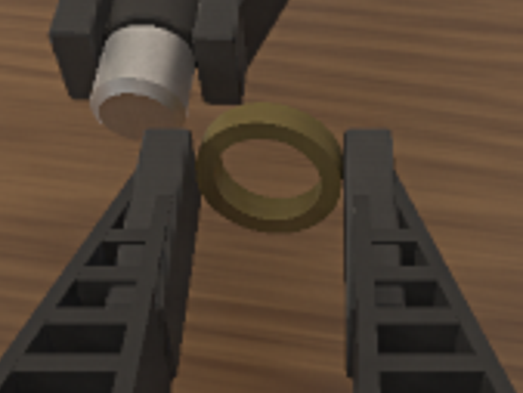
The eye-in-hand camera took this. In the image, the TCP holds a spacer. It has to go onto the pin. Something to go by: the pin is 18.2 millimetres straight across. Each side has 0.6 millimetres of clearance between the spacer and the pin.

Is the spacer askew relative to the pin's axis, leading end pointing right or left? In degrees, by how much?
right, 7°

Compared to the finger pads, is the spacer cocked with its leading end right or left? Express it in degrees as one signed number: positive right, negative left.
7

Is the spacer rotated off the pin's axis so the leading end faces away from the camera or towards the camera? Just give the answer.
away

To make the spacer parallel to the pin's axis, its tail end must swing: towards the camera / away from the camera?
away
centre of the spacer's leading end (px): (272, 159)
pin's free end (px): (136, 117)
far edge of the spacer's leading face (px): (259, 208)
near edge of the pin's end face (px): (138, 94)
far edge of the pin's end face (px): (134, 140)
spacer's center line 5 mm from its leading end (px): (268, 177)
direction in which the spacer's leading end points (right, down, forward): [0.12, -0.63, 0.77]
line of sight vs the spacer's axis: 42°
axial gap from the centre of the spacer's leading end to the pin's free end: 7 mm
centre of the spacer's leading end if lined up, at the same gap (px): (129, 147)
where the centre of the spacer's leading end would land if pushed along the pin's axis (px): (275, 129)
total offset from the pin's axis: 26 mm
